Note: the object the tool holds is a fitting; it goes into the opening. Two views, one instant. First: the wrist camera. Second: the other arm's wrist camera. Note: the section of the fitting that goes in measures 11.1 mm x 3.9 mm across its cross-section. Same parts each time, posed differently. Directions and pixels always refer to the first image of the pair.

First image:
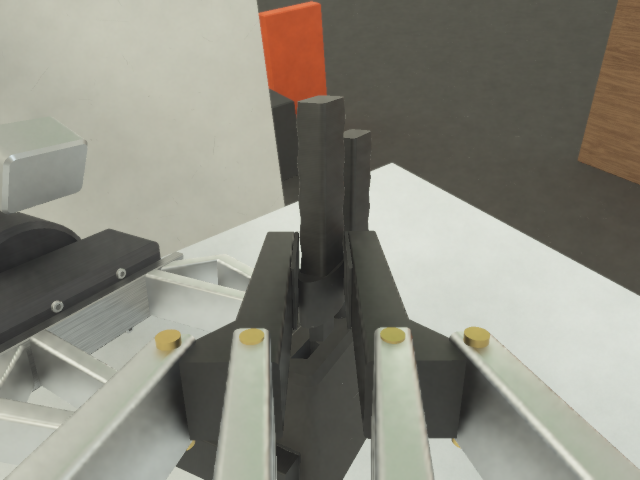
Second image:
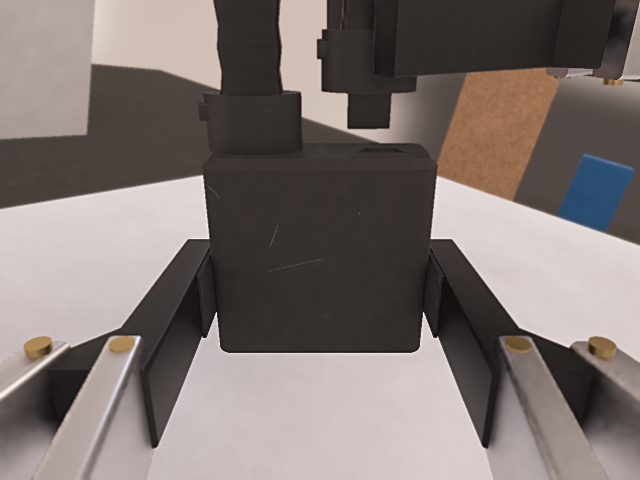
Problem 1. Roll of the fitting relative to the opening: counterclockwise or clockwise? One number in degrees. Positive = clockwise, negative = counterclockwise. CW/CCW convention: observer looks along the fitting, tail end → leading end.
-2
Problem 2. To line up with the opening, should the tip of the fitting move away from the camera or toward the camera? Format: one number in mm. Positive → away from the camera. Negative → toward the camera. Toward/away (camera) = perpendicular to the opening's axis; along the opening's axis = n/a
-1.0
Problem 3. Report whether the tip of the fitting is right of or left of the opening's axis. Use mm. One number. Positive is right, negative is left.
5.0
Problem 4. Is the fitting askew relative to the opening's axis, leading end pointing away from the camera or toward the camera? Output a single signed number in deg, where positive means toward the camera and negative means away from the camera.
0

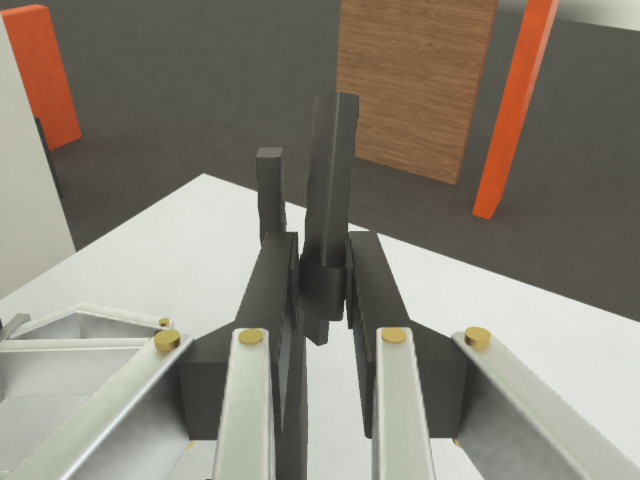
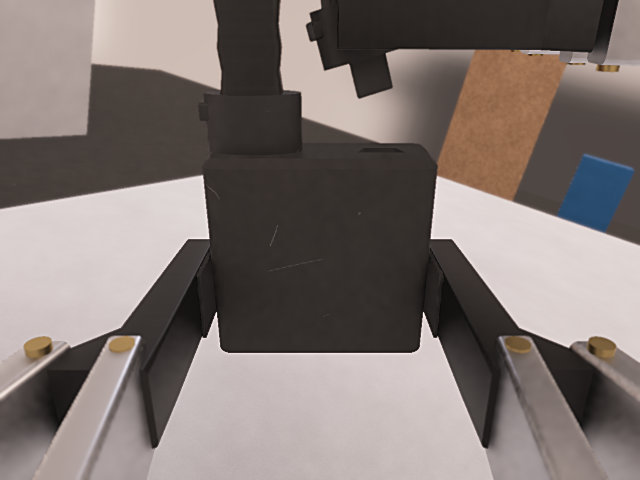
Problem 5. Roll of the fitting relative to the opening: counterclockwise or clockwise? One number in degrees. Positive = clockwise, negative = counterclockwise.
-24
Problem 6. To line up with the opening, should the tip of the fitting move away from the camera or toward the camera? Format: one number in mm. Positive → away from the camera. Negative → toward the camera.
-0.2
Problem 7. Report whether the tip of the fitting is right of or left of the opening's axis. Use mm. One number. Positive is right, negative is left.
14.0
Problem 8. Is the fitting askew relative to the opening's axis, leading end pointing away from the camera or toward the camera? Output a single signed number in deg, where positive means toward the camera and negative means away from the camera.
15

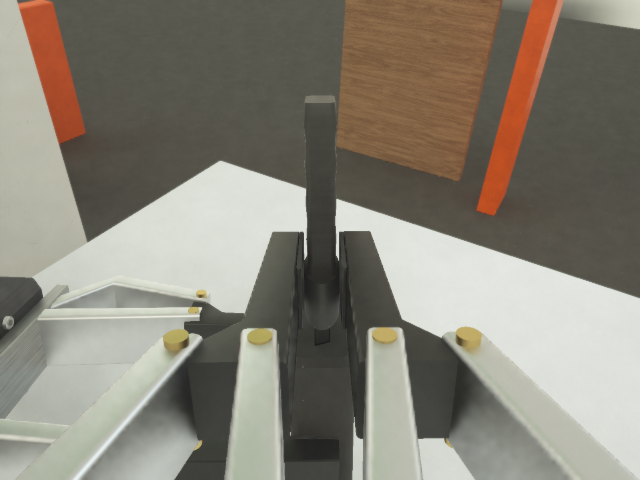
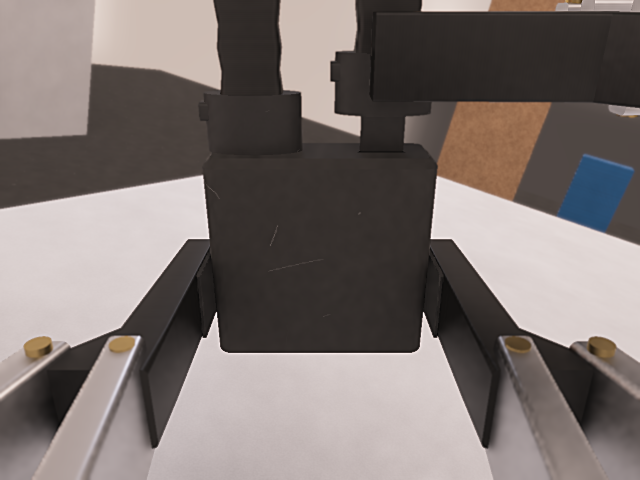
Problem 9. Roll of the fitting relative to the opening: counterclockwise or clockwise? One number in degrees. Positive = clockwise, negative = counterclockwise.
0
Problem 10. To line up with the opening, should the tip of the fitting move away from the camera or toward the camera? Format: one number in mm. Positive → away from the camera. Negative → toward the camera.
0.0
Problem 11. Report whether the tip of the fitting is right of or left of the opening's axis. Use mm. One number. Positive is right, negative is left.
0.0
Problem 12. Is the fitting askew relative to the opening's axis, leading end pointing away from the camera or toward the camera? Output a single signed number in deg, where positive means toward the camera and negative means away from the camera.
0

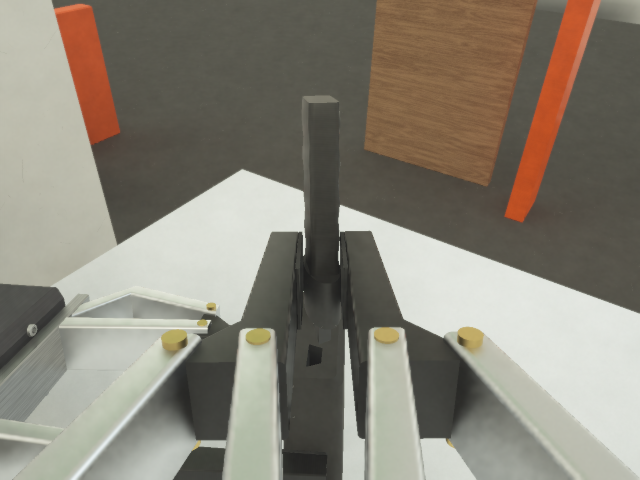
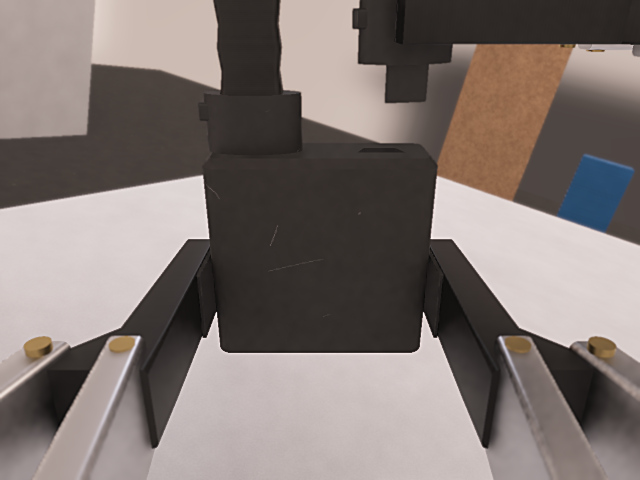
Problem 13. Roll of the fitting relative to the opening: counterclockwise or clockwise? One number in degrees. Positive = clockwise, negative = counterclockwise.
-13
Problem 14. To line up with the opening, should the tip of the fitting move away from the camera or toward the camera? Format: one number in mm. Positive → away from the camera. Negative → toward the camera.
5.4
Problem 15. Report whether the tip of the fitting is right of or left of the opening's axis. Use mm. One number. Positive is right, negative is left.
2.5
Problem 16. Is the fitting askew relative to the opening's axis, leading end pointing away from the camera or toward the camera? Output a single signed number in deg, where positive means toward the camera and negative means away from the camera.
0

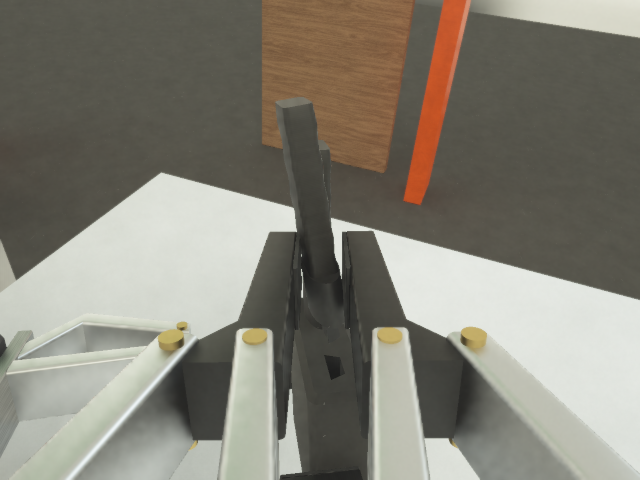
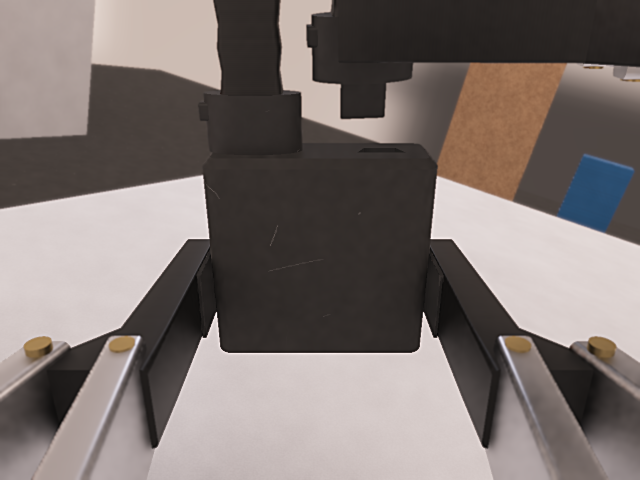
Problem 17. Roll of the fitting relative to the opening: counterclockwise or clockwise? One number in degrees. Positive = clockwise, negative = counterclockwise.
-4
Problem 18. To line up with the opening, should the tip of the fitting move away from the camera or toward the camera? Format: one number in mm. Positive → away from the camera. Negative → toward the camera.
-5.1
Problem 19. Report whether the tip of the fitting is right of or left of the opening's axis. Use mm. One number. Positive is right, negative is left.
-1.2
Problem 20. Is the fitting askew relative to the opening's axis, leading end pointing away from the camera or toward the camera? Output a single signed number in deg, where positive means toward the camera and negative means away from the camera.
-1

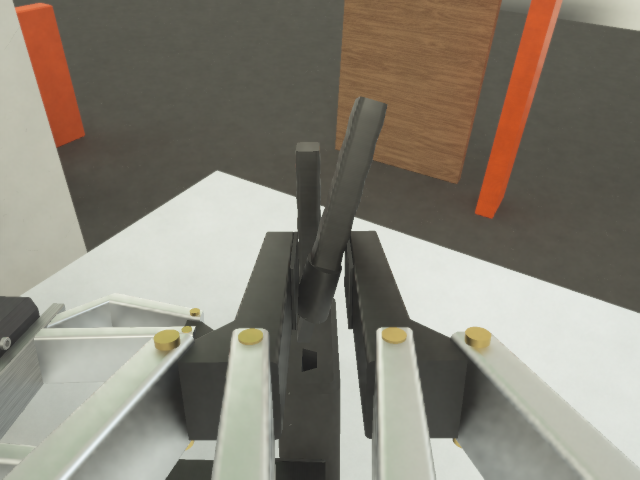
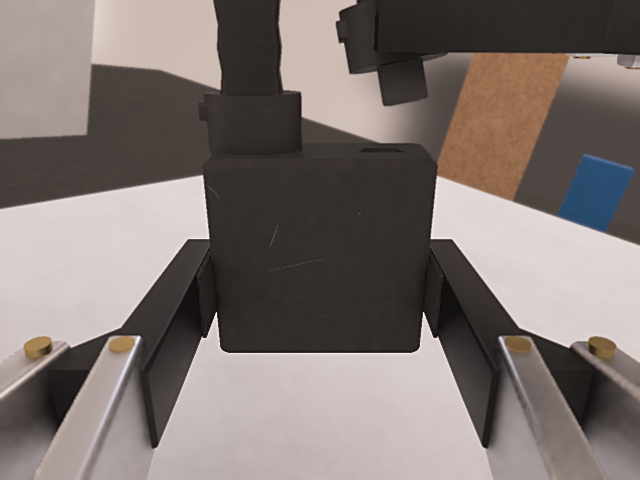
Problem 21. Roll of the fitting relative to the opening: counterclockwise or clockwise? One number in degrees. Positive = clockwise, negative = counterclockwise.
-1
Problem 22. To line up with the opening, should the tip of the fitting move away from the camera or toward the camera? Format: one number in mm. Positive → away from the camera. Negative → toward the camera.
5.0
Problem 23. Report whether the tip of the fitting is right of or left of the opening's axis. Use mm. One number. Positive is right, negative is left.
-1.8
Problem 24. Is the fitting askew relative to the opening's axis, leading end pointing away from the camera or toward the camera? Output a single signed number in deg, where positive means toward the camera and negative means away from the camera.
11
